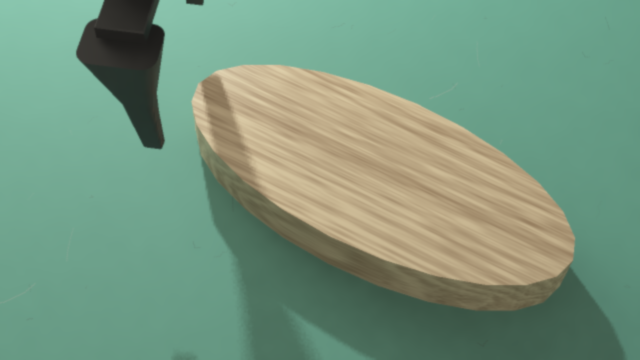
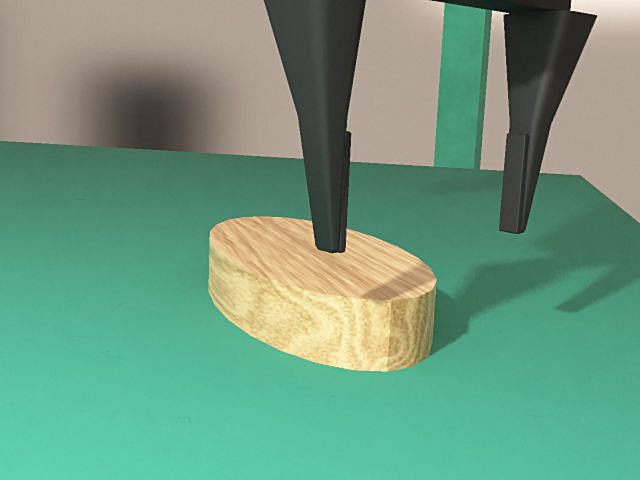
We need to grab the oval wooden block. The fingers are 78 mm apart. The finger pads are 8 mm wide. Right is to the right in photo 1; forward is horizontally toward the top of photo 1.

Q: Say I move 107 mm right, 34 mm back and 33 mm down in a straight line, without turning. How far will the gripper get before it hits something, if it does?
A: About 71 mm
